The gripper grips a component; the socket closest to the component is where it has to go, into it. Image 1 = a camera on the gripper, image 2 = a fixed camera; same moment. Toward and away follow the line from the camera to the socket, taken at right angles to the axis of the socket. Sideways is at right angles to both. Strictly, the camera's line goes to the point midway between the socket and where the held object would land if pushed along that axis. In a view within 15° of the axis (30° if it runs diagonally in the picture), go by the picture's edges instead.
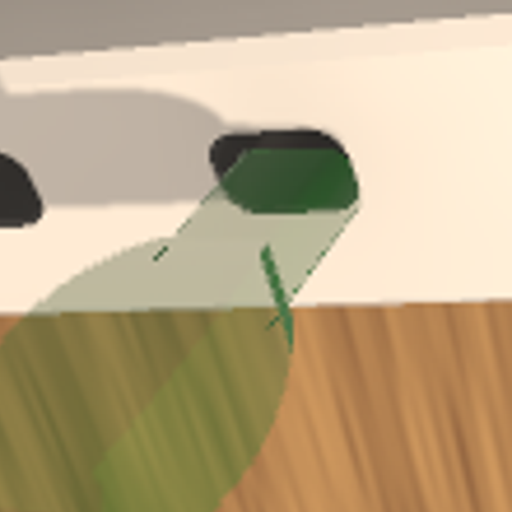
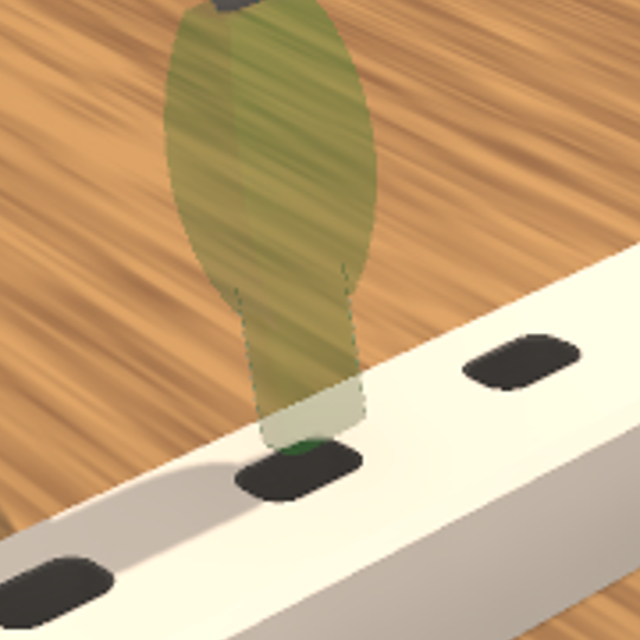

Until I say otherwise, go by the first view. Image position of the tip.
(302, 179)
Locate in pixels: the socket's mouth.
(283, 172)
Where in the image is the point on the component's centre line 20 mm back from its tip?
(191, 320)
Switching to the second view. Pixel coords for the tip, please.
(314, 428)
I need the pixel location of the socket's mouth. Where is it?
(299, 469)
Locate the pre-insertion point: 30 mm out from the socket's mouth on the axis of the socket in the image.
(287, 196)
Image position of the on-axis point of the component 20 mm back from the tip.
(286, 249)
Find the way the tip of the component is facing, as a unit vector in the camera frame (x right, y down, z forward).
[0.13, 0.91, 0.40]
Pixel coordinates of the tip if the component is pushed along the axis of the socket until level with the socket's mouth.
(315, 453)
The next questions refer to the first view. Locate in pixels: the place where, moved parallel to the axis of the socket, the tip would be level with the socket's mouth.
(313, 158)
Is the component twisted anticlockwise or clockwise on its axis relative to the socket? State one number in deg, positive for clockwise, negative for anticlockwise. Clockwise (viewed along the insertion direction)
1.1
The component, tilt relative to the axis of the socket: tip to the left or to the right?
right
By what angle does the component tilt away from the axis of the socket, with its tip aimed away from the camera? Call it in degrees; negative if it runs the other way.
0.7
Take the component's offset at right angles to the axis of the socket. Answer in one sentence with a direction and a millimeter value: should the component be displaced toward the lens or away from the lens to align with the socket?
It should be displaced 3.1 mm away from the lens.
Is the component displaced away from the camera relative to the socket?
No
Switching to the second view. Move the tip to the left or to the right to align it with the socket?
left
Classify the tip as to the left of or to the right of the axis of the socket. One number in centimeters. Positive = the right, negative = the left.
0.17
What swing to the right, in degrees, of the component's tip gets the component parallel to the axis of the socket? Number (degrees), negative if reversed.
-5.8
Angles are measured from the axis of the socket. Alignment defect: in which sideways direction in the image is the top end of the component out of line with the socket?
Left
